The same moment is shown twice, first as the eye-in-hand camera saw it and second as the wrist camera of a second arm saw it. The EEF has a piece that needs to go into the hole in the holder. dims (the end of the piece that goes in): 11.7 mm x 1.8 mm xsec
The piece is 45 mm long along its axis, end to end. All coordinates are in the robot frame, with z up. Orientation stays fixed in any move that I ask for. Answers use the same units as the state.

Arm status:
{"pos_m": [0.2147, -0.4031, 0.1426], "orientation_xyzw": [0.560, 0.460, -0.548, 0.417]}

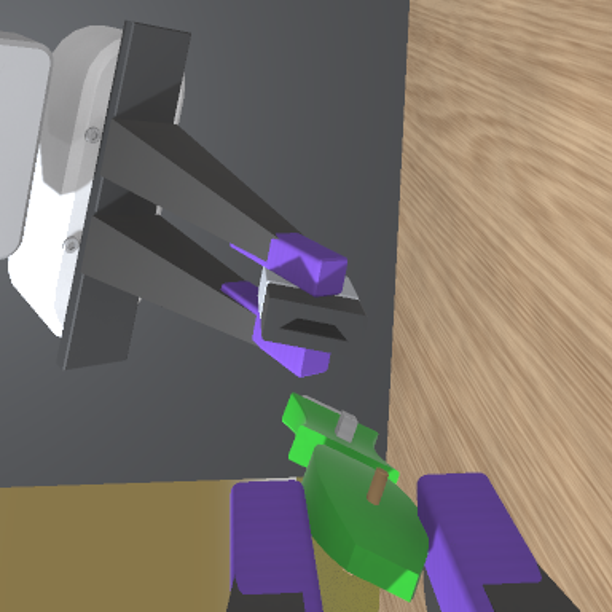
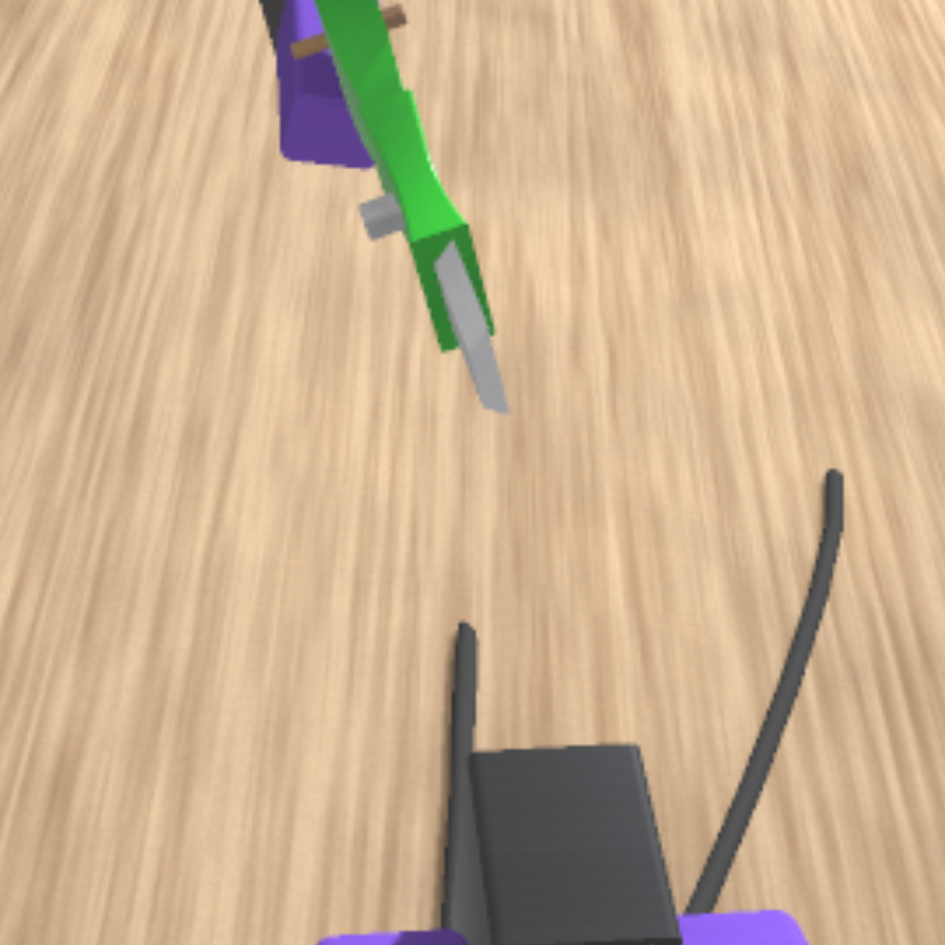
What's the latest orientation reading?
[0.560, 0.460, -0.548, 0.417]

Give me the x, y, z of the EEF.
[0.2147, -0.4031, 0.1426]
